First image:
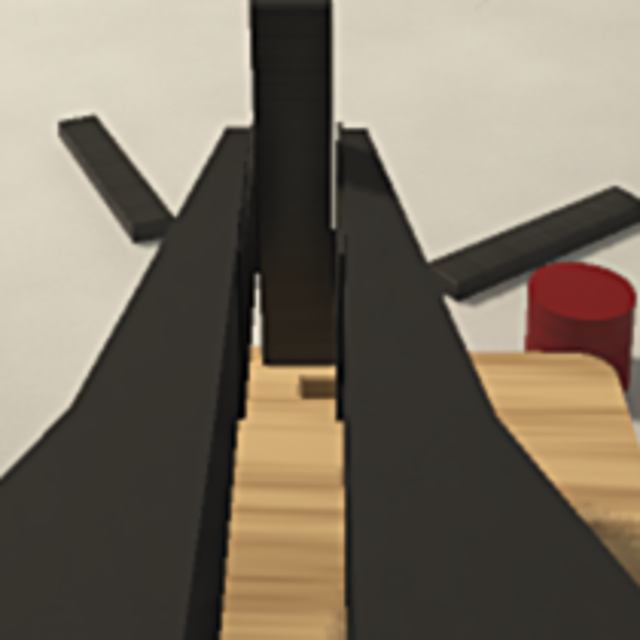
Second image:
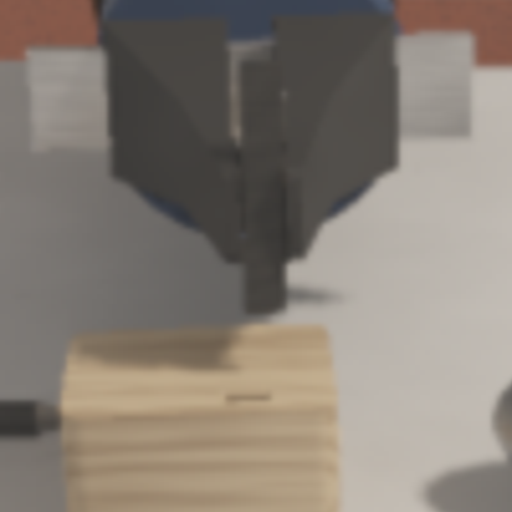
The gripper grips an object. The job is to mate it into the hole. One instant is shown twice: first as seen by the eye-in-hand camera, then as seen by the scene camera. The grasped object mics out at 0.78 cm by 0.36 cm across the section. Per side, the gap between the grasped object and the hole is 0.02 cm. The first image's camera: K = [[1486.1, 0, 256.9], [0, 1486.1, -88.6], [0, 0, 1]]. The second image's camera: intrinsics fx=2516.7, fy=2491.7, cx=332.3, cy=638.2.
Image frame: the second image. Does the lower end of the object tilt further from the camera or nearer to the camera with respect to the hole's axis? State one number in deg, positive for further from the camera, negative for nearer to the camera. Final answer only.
-10
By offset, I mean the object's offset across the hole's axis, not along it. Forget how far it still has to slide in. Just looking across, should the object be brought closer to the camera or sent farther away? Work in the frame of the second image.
closer
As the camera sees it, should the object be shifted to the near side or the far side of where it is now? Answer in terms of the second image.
the near side
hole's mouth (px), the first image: (336, 387)
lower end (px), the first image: (298, 356)
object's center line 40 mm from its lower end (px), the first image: (291, 35)
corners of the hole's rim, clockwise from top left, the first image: (301, 376), (370, 377), (371, 398), (300, 396)
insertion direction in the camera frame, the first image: [0.01, 0.95, 0.30]
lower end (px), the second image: (265, 312)
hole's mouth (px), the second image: (246, 396)
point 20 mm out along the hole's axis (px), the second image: (241, 289)
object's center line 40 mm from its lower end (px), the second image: (260, 87)
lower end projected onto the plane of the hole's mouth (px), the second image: (267, 374)
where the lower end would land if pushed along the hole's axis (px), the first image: (298, 451)
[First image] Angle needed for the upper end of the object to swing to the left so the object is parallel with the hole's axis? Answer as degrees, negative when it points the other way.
-1
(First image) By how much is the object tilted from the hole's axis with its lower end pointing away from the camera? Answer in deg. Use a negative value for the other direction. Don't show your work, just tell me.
10
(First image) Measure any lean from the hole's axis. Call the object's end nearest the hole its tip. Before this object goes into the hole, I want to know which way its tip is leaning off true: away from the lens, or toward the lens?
Away from the lens
